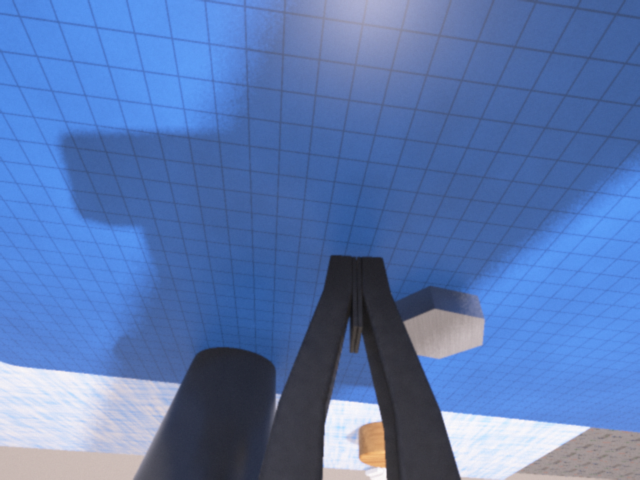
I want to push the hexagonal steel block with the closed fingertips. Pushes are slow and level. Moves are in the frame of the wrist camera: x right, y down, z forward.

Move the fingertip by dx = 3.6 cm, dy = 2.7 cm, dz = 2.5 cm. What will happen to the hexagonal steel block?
It slides along with almost no turn.

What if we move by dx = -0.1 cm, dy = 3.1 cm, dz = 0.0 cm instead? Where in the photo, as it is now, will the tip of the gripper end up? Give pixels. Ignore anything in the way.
(352, 343)
